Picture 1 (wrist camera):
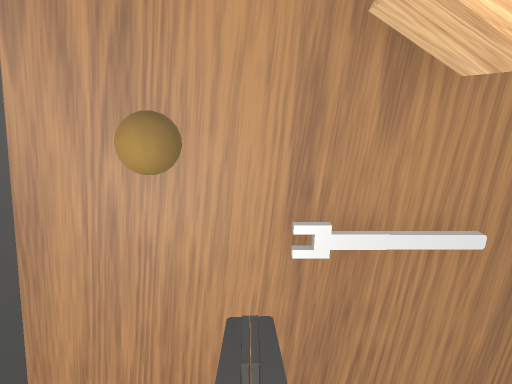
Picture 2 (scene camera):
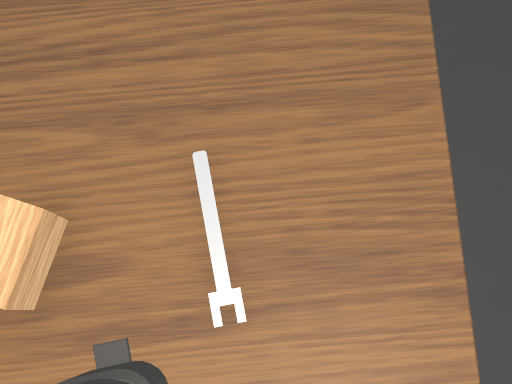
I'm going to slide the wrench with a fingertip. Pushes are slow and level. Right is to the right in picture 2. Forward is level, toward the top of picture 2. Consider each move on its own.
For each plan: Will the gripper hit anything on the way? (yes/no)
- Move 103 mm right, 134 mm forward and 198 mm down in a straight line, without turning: yes
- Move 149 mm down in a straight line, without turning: no
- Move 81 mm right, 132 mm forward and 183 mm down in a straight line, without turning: no
